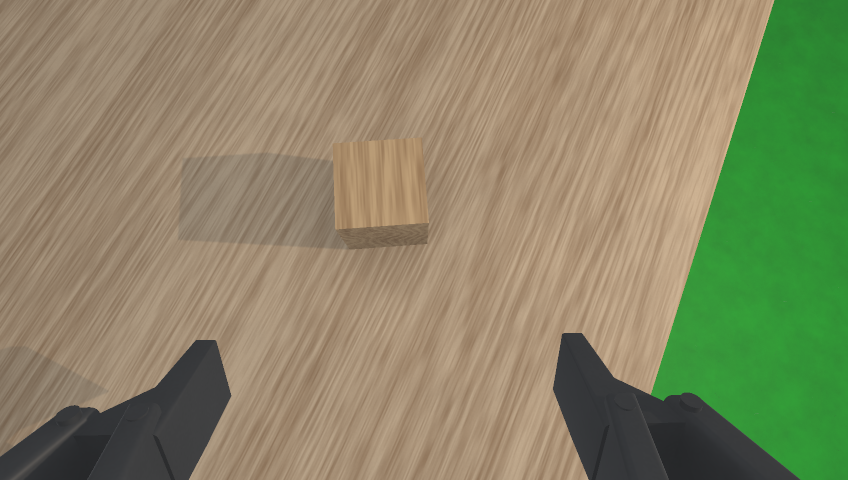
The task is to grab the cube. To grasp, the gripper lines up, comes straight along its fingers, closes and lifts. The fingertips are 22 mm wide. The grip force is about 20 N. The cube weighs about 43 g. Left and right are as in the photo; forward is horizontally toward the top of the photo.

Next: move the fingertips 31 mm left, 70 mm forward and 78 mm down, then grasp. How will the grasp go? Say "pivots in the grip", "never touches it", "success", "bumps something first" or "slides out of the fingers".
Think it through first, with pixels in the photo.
Open fingertips: (244, 217) and (438, 214)
Their height above the table: 16 mm
Way in: clear.
The fingers overlap it by 28 mm from their tips.
Width at the pads: 42 mm
Once gripped, the pads press on it head-on.
Weight: about 43 g
Center of mass: (383, 197)
The pads can hold that.
Answer: success

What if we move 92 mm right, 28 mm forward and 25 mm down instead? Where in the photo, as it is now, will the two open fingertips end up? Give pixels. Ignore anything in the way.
(515, 286) and (780, 281)

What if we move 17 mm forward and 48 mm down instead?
(279, 320) and (518, 316)

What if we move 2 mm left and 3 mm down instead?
(221, 368) and (546, 362)
